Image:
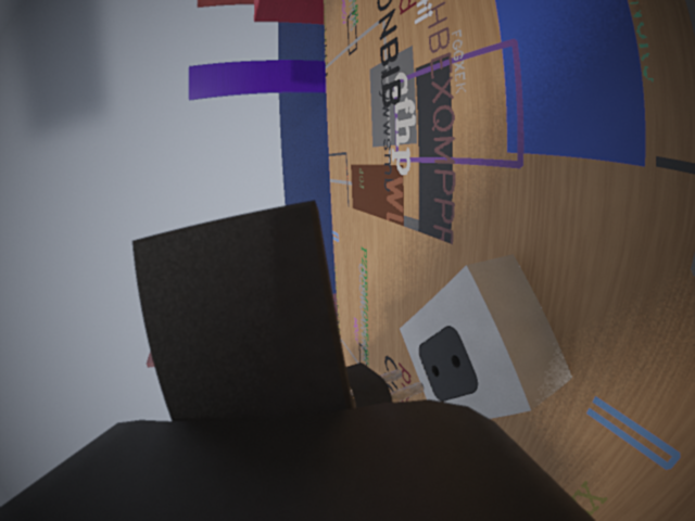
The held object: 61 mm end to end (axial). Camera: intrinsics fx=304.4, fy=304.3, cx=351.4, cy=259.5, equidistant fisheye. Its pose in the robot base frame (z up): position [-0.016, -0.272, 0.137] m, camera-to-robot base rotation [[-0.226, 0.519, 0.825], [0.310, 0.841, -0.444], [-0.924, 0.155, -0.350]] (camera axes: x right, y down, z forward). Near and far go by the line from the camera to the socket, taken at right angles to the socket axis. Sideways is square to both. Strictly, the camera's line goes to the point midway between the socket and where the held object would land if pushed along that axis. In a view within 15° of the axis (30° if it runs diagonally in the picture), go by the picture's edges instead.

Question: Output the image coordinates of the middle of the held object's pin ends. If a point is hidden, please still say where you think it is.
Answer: (410, 379)
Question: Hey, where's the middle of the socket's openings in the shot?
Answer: (444, 366)
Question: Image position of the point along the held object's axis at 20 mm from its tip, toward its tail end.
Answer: (366, 395)
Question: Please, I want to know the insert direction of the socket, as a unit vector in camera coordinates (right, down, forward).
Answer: [0.92, -0.16, 0.35]
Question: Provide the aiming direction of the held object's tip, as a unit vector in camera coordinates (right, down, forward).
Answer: [0.93, -0.18, 0.31]
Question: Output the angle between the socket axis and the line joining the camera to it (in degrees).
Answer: 58°
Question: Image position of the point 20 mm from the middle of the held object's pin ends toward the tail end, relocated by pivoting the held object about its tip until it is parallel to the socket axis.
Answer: (366, 394)
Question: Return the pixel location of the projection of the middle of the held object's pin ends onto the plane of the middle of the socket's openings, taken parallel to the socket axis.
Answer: (447, 365)
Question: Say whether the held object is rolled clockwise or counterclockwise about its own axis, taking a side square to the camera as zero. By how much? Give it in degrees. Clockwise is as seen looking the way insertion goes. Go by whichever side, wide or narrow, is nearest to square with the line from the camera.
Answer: Clockwise, 26°
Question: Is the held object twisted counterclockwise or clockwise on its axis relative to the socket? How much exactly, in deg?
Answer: Clockwise, 28°
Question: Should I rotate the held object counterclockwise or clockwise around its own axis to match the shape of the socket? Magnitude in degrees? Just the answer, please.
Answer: Counterclockwise, 28°
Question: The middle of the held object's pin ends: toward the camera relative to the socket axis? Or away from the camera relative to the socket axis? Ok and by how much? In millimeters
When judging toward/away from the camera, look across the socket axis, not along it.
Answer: Toward, 2.0 mm
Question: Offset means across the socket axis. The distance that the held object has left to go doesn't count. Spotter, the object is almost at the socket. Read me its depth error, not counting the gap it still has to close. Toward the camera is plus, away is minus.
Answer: +2.0 mm
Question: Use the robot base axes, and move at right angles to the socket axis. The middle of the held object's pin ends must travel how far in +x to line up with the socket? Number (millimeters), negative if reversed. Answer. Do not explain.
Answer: 2.0
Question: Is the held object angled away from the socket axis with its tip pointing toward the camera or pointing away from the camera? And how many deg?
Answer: Toward, 3°
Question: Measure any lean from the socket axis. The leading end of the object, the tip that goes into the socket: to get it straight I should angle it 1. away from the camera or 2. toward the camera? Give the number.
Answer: 1
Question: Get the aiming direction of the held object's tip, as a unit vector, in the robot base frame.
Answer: [-0.05, 0.00, -1.00]
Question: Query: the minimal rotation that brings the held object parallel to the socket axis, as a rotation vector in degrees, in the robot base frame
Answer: [0, -3, 0]
